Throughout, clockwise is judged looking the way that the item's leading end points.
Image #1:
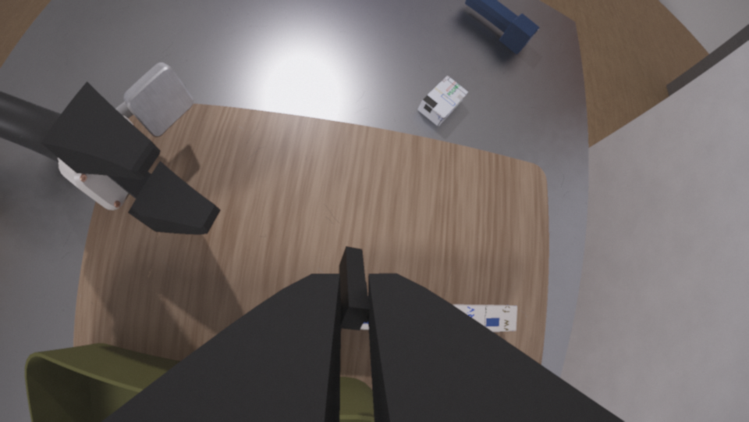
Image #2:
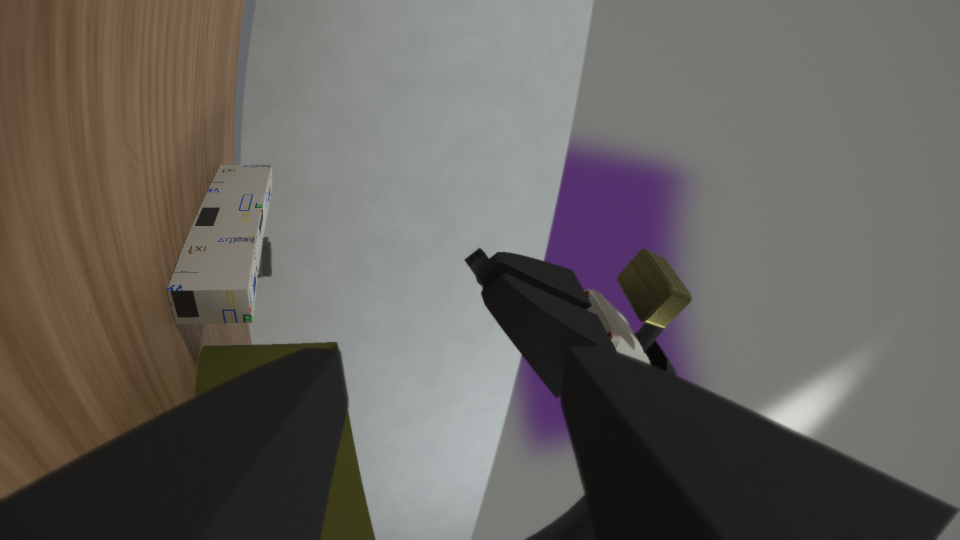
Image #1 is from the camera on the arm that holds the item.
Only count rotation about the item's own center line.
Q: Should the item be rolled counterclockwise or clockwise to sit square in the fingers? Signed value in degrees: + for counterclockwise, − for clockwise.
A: 16.2
